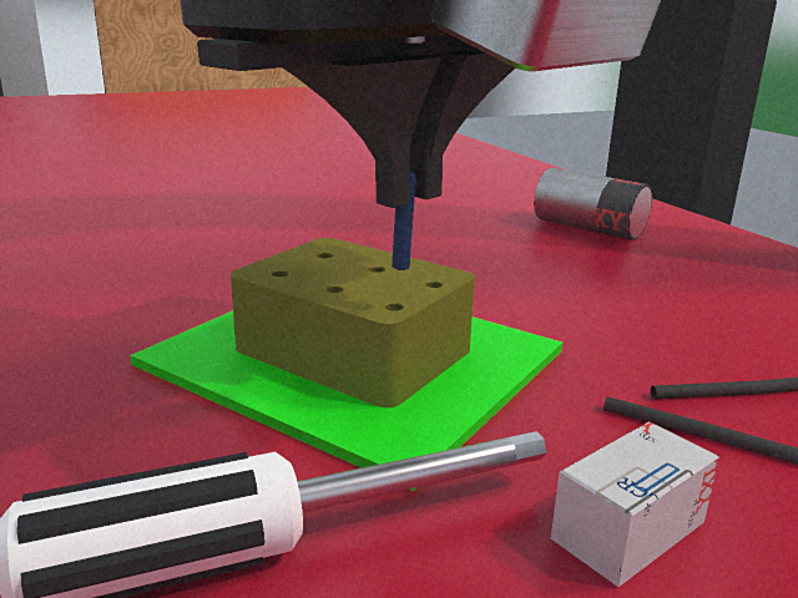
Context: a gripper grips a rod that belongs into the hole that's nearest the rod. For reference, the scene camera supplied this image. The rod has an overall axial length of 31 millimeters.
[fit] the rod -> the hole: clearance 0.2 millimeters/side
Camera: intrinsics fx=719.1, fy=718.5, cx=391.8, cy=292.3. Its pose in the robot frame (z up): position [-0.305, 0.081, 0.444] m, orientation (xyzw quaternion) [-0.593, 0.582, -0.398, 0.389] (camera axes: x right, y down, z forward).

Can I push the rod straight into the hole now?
No. Swing the rod's tail end 2.1 degrees left, pivoting on its bottom. Move the rod 1.9 mm left and 3.2 mm farther from the camera. Then slide it straight in.
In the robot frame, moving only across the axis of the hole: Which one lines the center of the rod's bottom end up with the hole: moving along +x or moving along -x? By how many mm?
3.2 mm +x
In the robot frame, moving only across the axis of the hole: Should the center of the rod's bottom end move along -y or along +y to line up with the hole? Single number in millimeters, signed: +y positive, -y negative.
1.8
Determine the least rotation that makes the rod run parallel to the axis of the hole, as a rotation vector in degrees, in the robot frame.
[-2, 0, 0]
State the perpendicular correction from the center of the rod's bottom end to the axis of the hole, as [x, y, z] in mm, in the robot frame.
[3.2, 1.8, 0.0]
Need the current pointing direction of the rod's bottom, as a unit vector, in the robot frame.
[-0.01, 0.04, -1.00]
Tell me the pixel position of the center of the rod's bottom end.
(400, 267)
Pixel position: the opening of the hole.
(394, 306)
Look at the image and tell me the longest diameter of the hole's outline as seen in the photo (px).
19
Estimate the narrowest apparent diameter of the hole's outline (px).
7
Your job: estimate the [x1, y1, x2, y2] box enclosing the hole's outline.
[384, 303, 403, 310]
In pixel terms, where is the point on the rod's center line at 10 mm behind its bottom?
(402, 237)
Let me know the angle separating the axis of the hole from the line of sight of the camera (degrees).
66.5
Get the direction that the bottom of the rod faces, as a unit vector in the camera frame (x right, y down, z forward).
[-0.06, 0.93, 0.37]
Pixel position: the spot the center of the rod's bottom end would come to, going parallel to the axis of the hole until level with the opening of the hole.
(399, 310)
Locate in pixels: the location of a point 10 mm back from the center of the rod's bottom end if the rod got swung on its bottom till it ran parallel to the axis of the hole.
(401, 237)
